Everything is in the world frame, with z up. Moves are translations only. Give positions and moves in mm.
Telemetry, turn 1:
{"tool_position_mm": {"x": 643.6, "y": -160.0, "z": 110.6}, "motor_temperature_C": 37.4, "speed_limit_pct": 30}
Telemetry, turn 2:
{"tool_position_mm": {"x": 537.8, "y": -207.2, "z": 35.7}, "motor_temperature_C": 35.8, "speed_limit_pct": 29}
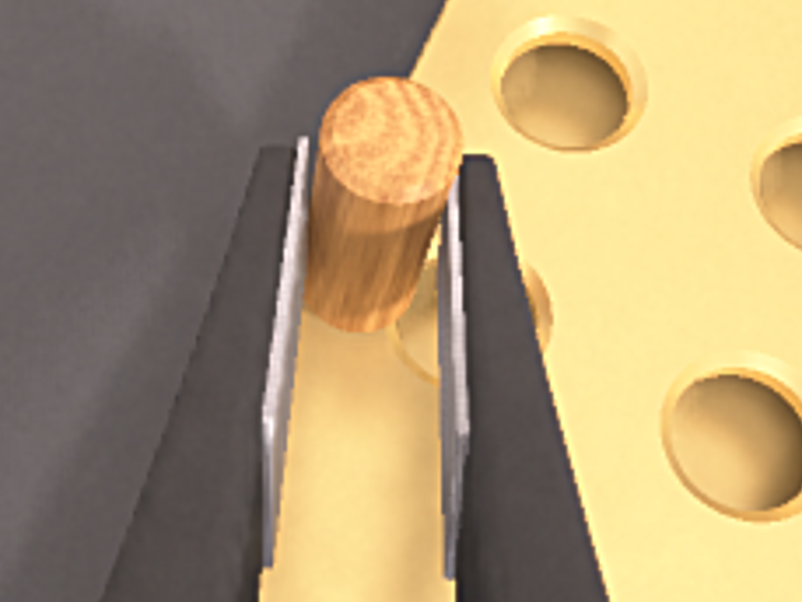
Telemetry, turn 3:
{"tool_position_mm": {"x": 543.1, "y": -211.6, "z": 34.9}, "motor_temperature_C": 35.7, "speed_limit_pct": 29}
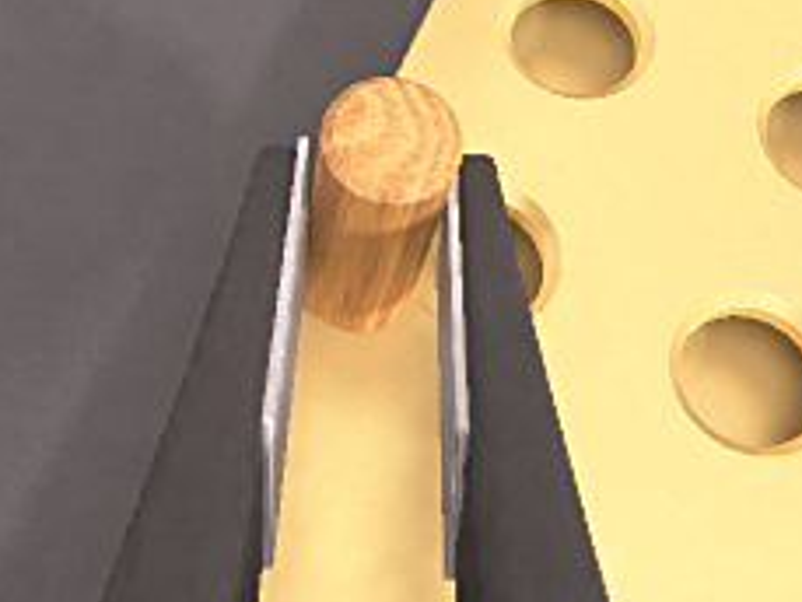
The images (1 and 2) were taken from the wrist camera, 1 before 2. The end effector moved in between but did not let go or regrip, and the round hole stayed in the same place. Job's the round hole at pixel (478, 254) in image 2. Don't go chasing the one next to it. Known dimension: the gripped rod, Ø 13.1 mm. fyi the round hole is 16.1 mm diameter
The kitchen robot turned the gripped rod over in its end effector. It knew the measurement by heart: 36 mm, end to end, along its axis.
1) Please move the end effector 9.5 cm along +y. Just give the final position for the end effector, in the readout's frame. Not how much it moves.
{"x": 543.1, "y": -116.6, "z": 34.9}
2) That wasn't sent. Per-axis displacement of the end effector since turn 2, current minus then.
{"x": 5.3, "y": -4.4, "z": -0.8}
